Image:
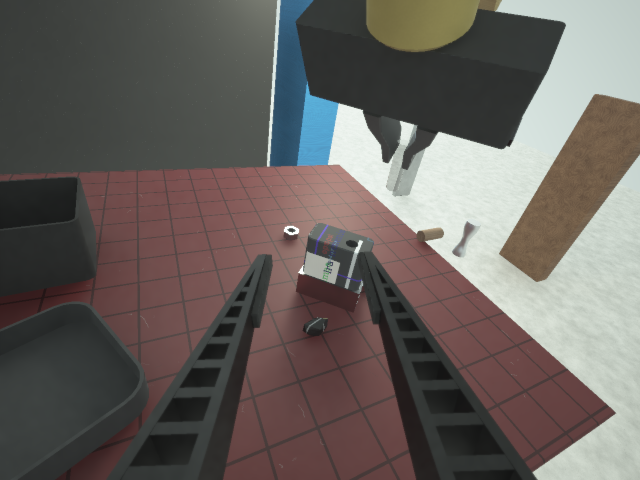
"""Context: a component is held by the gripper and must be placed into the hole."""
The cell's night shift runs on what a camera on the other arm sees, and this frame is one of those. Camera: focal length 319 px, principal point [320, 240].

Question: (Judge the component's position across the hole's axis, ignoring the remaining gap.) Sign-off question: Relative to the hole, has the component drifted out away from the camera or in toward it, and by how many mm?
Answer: In toward the camera, 23.5 mm
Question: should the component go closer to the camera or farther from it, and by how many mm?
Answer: farther from the camera, 23.5 mm
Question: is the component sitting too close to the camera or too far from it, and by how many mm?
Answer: too close to the camera, 23.5 mm
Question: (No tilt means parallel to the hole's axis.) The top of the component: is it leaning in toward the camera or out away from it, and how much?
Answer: In toward the camera, 7 degrees
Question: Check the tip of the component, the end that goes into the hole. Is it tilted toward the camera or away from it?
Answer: Away from it
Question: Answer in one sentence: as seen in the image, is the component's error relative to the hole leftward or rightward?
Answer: Its error is rightward.
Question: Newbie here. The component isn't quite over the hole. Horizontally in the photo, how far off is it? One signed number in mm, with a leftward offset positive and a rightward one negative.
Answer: -20.4 mm
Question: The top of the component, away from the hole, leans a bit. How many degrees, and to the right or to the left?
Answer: 2° to the left
